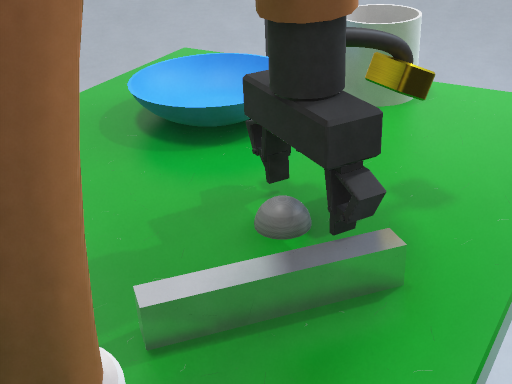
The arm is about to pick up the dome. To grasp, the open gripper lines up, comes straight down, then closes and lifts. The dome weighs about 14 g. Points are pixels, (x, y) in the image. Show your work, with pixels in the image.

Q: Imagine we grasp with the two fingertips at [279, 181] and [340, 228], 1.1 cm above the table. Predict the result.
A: Way in: clear.
The fingers overlap it by 0.6 cm from their tips.
They meet a corner or a slope.
That's too steep for friction to hold.
Answer: It slips out as the fingers close.
